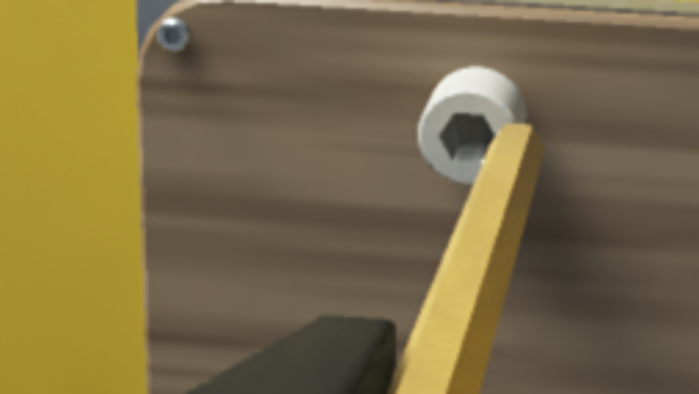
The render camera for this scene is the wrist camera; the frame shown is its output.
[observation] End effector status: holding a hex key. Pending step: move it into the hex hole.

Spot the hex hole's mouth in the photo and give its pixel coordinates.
[468, 138]
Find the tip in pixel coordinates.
[517, 146]
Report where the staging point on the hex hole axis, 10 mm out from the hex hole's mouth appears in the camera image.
[455, 168]
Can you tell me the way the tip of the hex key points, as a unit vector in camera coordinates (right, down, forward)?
[0.07, -0.17, 0.98]
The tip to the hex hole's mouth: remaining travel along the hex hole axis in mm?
1.6 mm
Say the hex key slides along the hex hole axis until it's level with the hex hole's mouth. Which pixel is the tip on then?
[519, 141]
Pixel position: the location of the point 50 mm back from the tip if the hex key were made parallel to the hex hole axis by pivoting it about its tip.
[454, 349]
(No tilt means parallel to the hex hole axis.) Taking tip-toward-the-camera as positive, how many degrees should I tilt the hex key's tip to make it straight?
6 degrees
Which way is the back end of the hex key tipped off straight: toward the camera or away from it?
The back end is tipped toward the camera.
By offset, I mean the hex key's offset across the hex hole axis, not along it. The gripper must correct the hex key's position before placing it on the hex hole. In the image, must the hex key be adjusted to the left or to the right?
To the left
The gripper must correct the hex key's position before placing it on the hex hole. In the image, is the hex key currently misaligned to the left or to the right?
To the right
